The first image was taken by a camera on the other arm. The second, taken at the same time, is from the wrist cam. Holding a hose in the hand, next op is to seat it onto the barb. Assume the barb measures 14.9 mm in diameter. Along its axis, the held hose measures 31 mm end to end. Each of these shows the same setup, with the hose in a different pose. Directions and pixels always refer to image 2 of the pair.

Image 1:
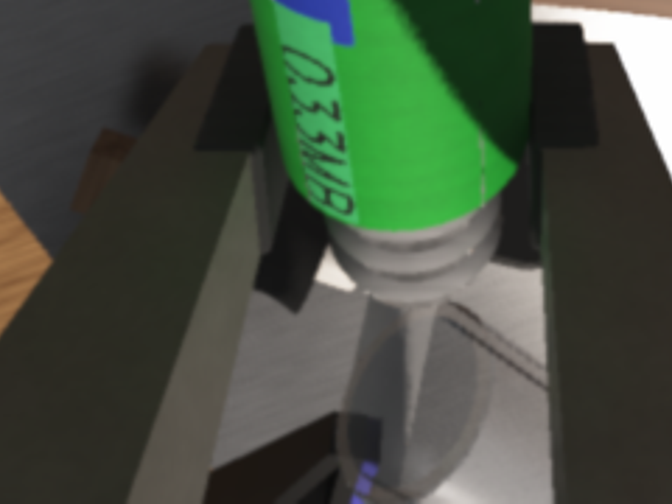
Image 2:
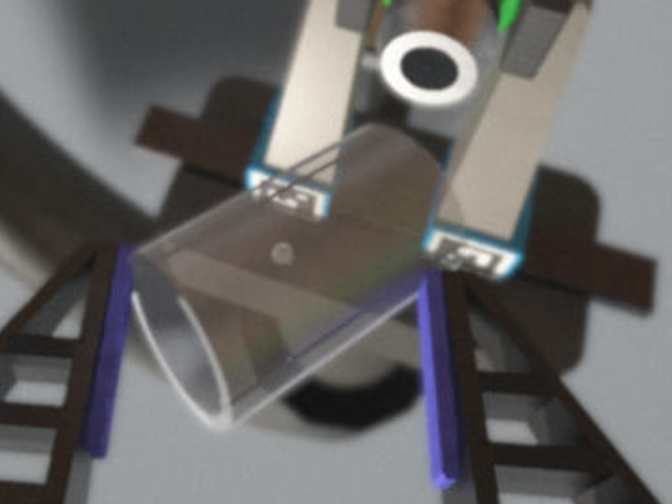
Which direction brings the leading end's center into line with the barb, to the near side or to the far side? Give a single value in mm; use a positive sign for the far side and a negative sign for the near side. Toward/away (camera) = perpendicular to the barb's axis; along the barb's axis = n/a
-5.3
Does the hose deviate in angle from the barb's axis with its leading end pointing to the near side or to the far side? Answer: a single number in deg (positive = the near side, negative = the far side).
-2
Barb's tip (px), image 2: (428, 69)
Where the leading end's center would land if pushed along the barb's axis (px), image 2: (428, 101)
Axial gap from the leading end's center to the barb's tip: 16.7 mm

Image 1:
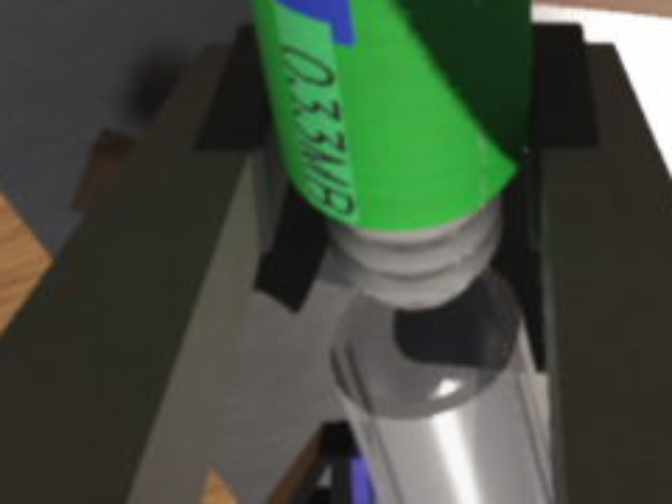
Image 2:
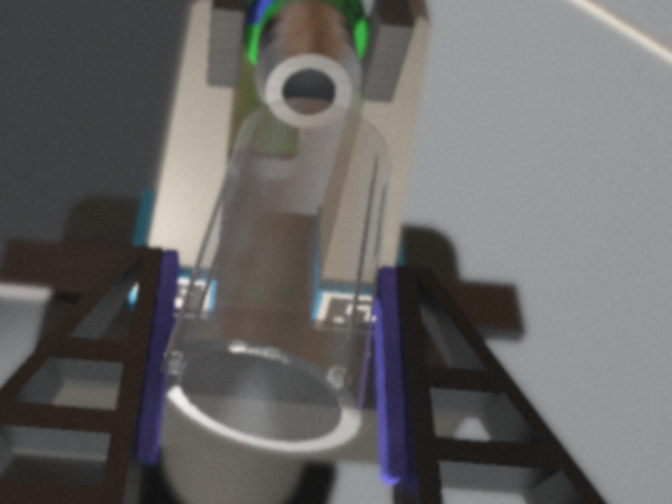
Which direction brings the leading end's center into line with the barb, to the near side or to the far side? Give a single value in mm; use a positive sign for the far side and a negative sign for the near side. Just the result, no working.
0.0
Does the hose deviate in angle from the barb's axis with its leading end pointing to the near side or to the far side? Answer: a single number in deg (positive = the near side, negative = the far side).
10
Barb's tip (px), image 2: (308, 92)
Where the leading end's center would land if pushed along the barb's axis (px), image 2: (309, 91)
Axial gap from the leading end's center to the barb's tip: 14.3 mm
